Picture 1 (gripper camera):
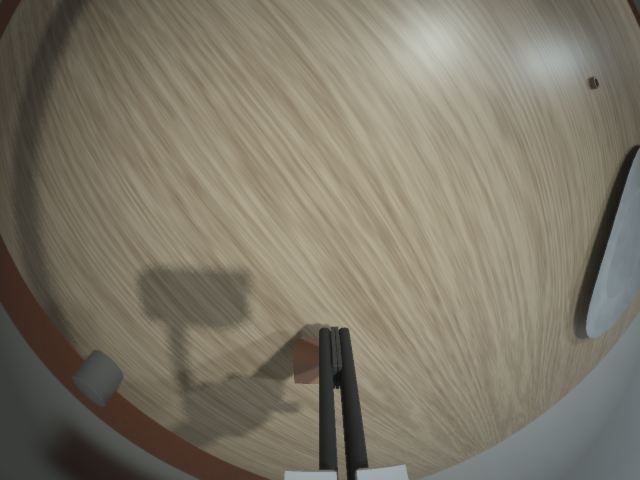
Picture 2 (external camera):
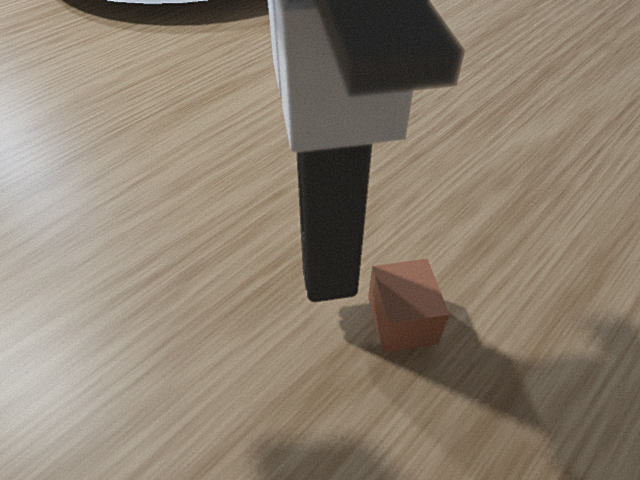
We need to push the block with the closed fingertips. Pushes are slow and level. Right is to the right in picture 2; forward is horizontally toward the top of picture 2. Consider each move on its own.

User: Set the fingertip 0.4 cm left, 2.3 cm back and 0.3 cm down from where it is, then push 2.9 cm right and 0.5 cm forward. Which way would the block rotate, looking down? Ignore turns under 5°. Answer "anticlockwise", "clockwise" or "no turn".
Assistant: anticlockwise

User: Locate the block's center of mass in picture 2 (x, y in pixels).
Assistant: [405, 305]

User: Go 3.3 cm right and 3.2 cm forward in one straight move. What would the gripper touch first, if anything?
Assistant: The block

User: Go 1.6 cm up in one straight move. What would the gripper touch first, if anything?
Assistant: Nothing
